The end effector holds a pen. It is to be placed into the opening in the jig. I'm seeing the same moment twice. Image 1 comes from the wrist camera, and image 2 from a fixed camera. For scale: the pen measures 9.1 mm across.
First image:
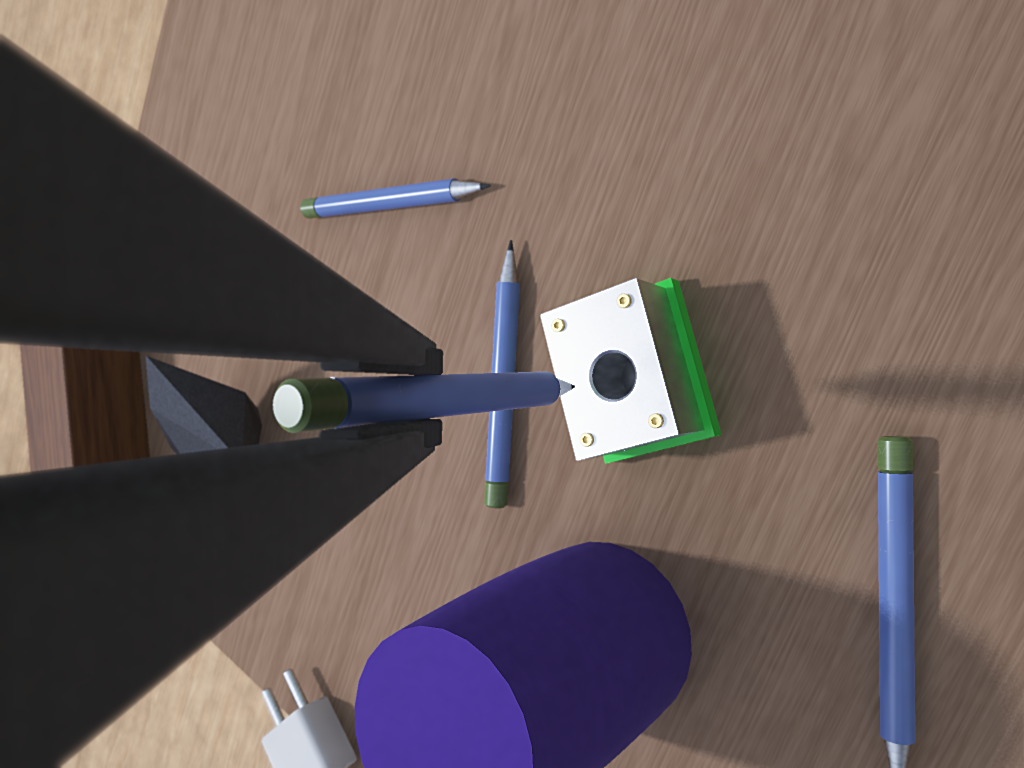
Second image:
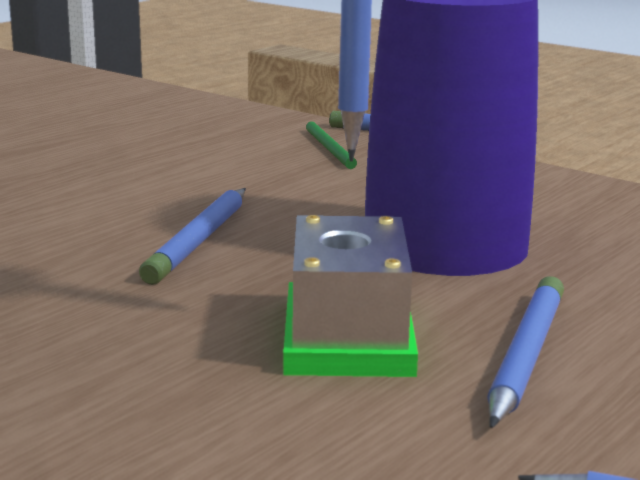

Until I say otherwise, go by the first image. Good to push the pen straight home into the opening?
Not yet. Tilt the pen's back end 2° up in the image, pivoting on its leading end. Shift the pen 3.5 mm up in the image. Then guide it straight in.

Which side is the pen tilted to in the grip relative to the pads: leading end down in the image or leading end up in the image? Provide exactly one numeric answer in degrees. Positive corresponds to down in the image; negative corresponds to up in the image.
-2

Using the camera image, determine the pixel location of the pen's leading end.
(574, 386)

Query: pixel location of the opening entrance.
(612, 375)

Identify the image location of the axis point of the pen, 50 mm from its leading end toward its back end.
(472, 393)

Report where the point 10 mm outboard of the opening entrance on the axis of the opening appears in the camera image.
(598, 375)

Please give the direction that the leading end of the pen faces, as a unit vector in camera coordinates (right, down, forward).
[0.53, -0.03, 0.85]

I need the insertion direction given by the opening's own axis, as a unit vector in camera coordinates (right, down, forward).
[0.53, 0.01, 0.85]

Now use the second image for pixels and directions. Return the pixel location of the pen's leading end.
(351, 161)

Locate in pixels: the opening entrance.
(345, 239)

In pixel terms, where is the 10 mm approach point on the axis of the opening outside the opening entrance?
(345, 209)

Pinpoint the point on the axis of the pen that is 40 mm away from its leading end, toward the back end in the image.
(355, 31)

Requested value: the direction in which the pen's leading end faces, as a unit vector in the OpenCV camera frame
[-0.02, 0.95, 0.32]

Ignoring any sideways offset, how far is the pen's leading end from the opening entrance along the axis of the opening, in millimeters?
24.9 mm

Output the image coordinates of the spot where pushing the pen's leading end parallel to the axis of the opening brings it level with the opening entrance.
(349, 236)

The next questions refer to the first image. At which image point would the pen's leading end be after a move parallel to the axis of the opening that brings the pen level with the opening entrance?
(610, 386)

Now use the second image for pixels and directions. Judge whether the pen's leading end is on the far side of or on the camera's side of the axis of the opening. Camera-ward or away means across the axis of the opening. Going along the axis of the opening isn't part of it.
far side

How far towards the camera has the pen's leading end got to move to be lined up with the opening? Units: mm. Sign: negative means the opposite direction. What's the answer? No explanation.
3.2
